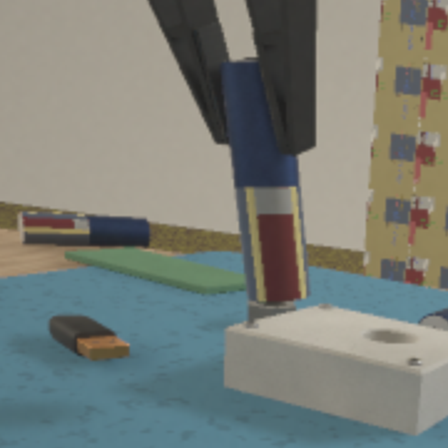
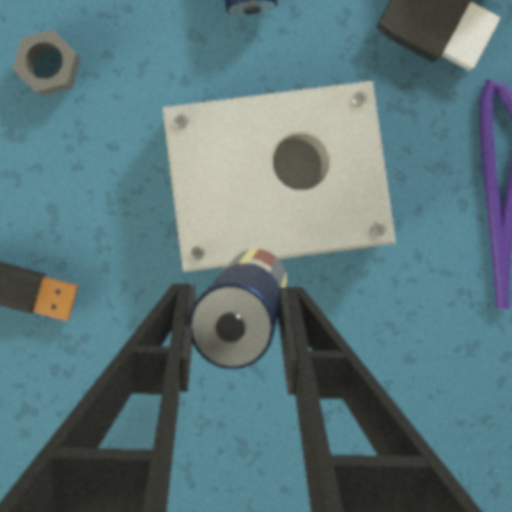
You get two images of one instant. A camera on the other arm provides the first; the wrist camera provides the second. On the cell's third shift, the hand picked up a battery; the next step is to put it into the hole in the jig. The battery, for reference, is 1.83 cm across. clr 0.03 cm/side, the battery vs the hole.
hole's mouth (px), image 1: (390, 335)
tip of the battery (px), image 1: (279, 297)
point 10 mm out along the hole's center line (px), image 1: (392, 307)
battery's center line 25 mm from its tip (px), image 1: (270, 212)
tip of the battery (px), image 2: (256, 278)
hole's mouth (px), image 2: (301, 161)
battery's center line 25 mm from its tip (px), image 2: (248, 292)
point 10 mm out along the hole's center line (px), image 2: (305, 159)
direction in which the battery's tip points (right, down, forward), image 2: [0.11, 0.00, 0.99]
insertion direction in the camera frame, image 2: [-0.02, 0.06, 1.00]
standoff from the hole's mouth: 13.8 mm
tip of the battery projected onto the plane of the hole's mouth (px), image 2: (254, 273)
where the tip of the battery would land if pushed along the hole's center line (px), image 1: (278, 342)

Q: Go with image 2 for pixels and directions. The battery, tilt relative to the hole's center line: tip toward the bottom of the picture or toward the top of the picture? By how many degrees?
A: 3 deg up

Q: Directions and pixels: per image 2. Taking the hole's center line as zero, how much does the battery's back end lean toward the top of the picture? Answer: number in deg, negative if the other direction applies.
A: -3

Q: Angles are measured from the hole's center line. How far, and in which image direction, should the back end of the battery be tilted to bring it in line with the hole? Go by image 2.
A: 8° to the right

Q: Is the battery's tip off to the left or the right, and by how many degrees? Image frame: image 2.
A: The right, 8°

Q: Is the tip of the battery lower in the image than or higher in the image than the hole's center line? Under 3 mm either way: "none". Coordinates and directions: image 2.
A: lower

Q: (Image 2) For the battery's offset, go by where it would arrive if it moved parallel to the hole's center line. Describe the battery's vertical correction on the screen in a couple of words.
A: Move it up

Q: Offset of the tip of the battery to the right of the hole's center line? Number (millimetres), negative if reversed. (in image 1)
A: -35.0

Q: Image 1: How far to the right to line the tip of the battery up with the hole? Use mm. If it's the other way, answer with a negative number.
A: 35.0

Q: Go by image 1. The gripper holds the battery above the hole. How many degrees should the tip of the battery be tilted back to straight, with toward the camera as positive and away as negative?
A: -2°
